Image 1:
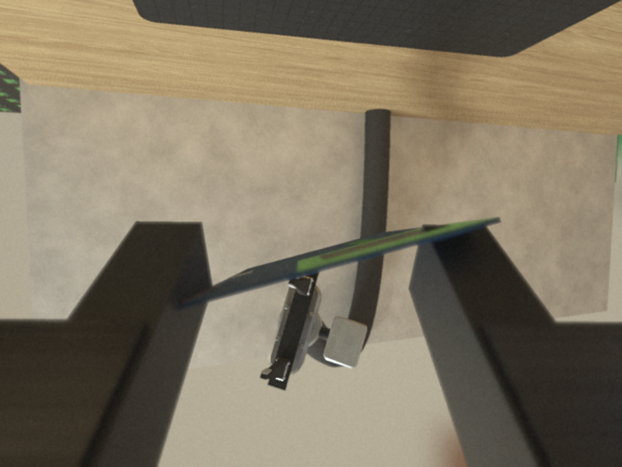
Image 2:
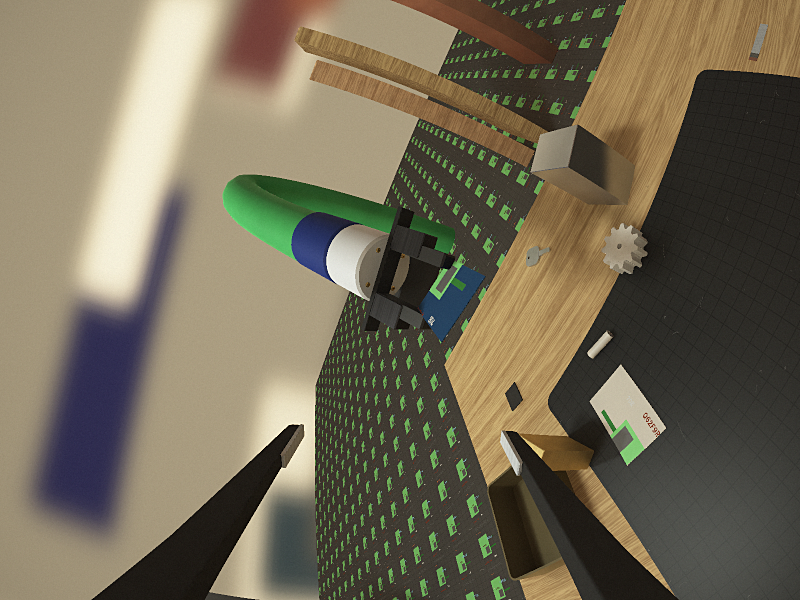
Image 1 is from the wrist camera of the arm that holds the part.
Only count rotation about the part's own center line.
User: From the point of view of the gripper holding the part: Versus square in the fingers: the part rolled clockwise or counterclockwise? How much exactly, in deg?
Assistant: Counterclockwise, 15.6 degrees
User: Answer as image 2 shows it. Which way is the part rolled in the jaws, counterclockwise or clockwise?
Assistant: Clockwise
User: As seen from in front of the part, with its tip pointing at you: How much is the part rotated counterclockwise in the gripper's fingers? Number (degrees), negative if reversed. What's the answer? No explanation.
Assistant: -15.6
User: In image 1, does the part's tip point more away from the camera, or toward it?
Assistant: Away
